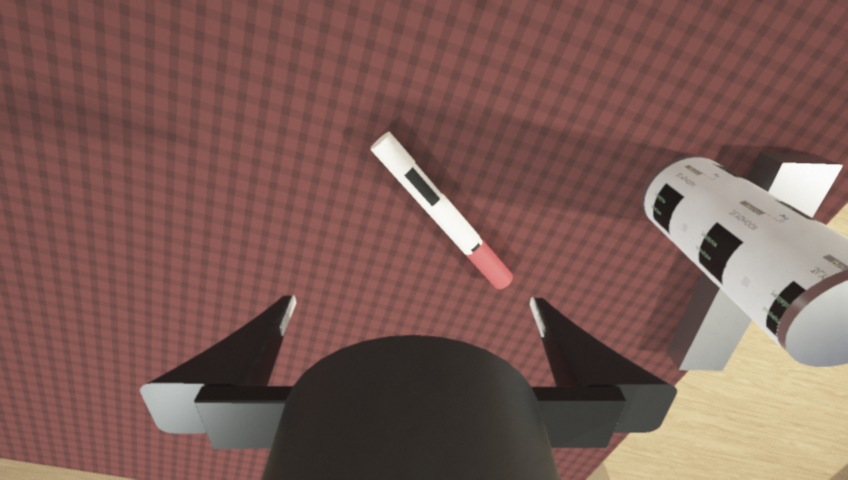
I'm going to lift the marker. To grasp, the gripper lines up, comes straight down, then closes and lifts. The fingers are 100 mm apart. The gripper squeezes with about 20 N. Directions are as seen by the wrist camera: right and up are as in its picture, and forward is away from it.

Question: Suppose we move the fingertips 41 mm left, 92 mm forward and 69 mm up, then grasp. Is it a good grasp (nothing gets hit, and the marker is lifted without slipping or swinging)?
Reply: No.
